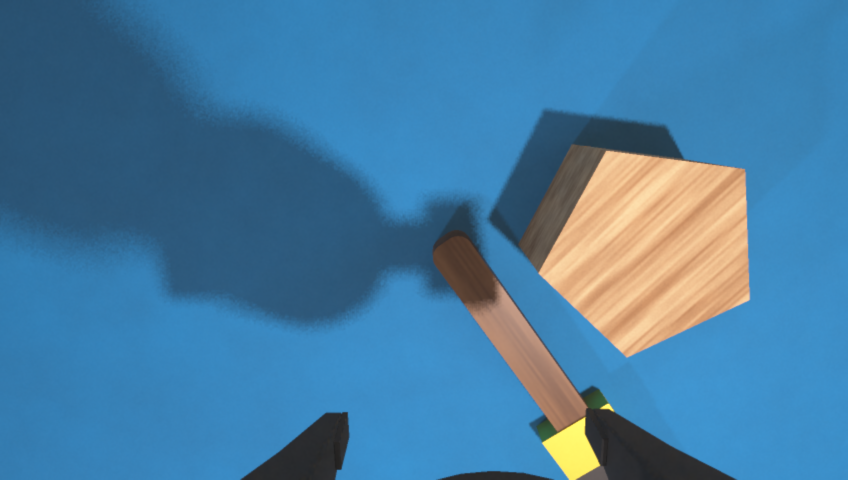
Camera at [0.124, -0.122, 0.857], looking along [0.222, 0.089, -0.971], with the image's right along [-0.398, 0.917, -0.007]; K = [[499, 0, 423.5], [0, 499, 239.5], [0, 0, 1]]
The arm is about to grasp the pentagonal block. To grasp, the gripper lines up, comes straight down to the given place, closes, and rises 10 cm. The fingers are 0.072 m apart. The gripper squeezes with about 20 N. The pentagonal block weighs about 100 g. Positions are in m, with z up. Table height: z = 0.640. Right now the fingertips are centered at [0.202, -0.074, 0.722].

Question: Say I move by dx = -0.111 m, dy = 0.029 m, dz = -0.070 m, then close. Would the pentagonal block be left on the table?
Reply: Yes.

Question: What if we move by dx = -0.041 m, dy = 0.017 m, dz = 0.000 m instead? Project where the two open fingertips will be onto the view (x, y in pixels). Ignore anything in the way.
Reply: [453, 329] and [702, 325]
